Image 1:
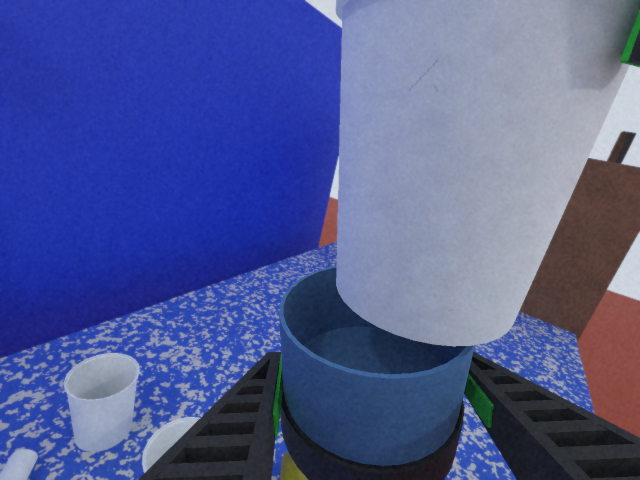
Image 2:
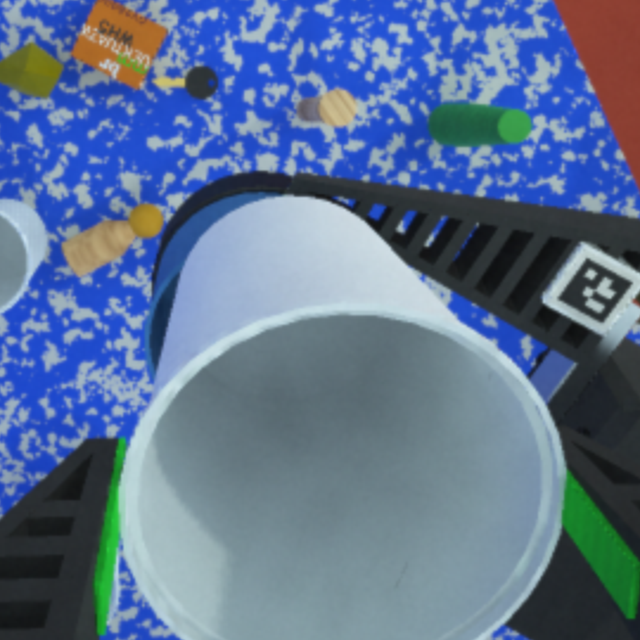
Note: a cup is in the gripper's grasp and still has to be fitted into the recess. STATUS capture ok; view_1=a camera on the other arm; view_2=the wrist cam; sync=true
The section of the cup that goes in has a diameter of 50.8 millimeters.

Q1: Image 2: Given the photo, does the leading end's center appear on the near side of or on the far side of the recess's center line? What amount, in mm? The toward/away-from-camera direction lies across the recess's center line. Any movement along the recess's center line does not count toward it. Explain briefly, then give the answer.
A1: Image 2: leading end at (288, 303), recess at (264, 344)
Image 1: leading end at (419, 288), recess at (373, 305)
Let g be the gap along the axis, d the offset away from image 2's camera, and s the offset to the right in image 2
s ≈ 6.6 mm
In image 2 it looks -8.7 mm out along the axis: 0.48 g + 0.88 d - 0.03 s = -8.7
In image 1 it looks 6.8 mm out along the axis: 0.84 g - 0.4 d - 0.37 s = 6.8
Solving: g = 5.1 mm, d = -12.4 mm
Answer: near side, 12.4 mm
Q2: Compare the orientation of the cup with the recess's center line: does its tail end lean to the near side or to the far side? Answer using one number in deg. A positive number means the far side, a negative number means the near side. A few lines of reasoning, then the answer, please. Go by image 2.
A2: If it were straight, the cup would be seen about 26° from end-on
It's seen about 24° from end-on
Its tail end leans 26 - 24 = 2° to the near side, so its leading end points to the far side
Answer: -2
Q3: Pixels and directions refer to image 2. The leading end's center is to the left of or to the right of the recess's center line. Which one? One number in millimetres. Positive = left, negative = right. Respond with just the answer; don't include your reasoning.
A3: -6.6
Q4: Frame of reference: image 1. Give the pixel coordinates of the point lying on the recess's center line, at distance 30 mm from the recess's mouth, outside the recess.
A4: (380, 211)
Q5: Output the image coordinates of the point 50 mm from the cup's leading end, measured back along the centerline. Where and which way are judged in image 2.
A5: (320, 425)
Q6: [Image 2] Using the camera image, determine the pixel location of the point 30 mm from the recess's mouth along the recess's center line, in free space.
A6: (269, 417)
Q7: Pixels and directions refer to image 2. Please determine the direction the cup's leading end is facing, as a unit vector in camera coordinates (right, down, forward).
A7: [-0.02, -0.26, 0.97]
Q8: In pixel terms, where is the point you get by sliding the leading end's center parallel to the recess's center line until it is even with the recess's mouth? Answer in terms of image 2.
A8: (286, 294)
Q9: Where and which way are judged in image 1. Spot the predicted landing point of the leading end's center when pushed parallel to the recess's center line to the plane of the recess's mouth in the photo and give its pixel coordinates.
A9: (417, 302)
